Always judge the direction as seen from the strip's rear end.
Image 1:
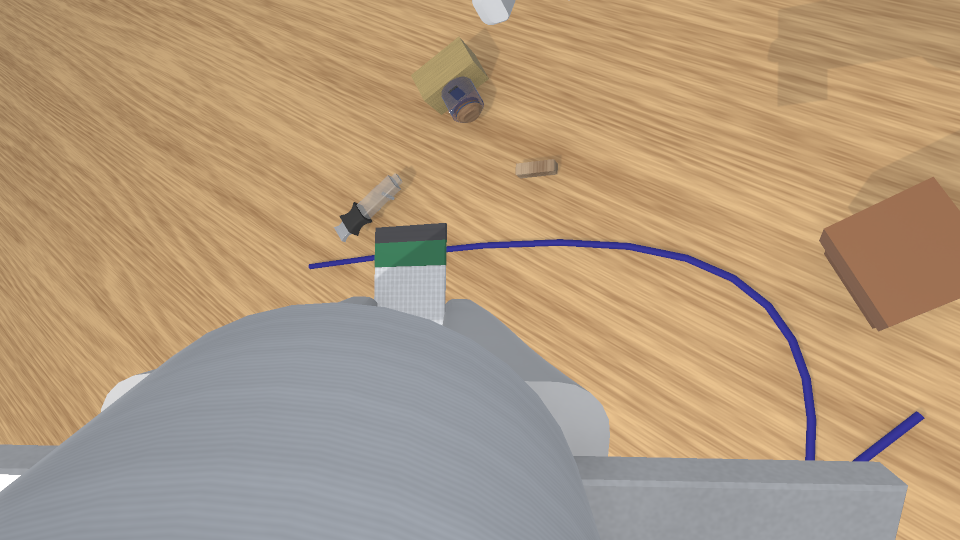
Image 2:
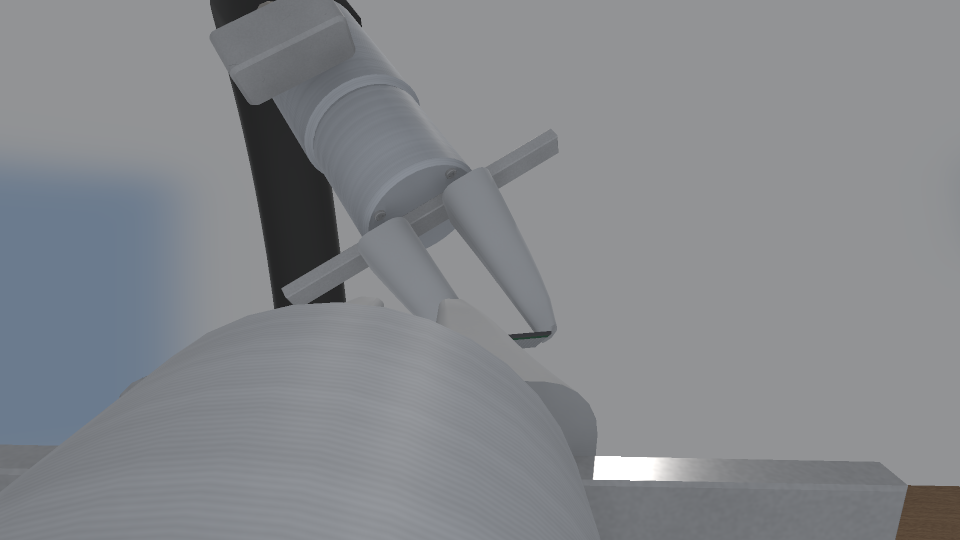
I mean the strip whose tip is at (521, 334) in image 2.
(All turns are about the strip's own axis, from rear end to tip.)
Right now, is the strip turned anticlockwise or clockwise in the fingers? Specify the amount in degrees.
27° anticlockwise
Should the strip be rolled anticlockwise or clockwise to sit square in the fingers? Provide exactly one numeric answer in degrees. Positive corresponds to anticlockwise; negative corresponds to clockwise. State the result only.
-27
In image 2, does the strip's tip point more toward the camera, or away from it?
toward
